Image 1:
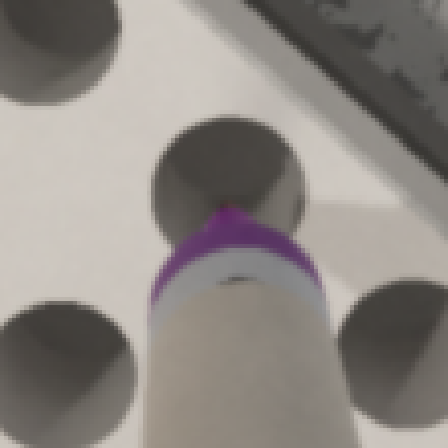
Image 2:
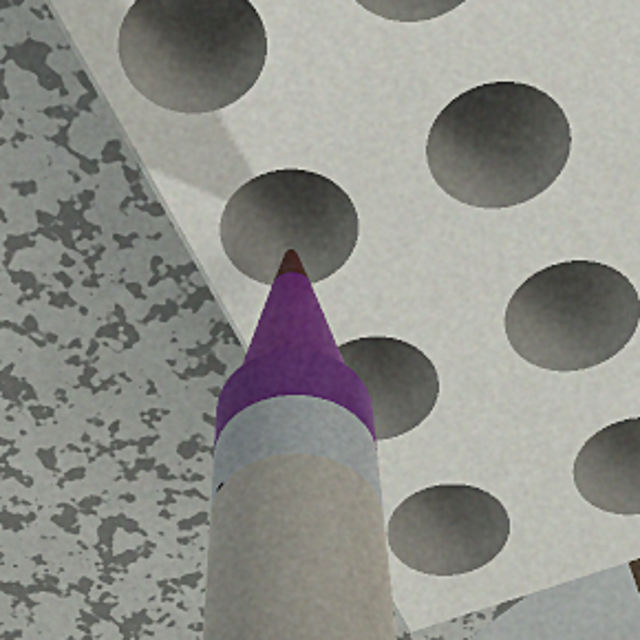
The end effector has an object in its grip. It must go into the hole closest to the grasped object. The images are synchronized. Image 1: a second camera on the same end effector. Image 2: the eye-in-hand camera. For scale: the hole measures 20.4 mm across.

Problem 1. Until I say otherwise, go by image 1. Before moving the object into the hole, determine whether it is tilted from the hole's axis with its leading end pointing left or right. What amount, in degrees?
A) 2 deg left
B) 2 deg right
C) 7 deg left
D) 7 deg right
A
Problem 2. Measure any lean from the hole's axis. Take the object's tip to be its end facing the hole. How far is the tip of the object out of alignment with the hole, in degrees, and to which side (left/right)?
2 degrees, left
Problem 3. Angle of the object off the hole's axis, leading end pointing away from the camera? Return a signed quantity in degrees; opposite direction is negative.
0
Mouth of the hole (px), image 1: (228, 193)
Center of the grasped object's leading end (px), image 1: (228, 208)
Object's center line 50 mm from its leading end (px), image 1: (242, 361)
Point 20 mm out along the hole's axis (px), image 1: (227, 241)
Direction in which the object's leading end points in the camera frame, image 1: [-0.11, -0.07, 0.99]
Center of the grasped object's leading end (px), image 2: (291, 254)
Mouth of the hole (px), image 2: (289, 229)
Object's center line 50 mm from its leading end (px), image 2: (296, 496)
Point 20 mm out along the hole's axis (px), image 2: (295, 308)
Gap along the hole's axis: 7 mm
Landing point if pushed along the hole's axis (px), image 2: (289, 230)
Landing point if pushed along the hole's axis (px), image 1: (228, 193)
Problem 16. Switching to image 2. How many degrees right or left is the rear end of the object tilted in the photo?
2° left.
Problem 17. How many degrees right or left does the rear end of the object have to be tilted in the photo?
2° right.
